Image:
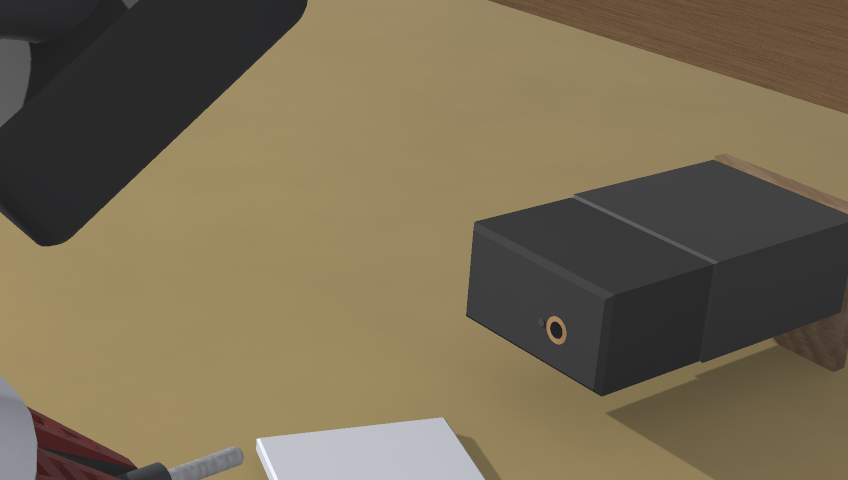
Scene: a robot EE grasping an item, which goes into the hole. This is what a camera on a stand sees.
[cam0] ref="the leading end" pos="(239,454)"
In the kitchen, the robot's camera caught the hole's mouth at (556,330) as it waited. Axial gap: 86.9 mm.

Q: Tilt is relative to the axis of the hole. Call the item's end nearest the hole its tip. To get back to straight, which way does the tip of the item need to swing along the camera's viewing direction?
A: Toward the camera
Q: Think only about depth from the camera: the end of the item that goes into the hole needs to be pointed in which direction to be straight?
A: Toward the camera
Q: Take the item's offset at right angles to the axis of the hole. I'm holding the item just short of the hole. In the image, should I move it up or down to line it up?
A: up
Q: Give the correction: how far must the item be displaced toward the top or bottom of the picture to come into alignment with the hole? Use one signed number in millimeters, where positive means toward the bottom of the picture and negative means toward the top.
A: -4.4 mm
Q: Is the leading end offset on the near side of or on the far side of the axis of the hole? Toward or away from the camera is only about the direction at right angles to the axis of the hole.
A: far side
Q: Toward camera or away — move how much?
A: 3.2 mm toward the camera.
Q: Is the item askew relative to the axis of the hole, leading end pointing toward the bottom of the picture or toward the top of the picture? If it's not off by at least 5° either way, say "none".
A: none
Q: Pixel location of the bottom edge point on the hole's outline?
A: (559,338)
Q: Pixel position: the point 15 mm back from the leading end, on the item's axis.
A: (176,477)
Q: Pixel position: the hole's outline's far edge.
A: (550,332)
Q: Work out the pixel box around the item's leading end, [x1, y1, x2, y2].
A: [235, 448, 243, 461]
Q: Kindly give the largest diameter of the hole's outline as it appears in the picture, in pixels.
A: 18 px
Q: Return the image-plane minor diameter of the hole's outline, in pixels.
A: 12 px
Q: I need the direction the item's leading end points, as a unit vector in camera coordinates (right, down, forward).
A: [0.76, -0.21, 0.62]
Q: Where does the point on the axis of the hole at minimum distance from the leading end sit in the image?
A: (240,431)
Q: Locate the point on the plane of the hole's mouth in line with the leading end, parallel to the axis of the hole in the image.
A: (554,350)
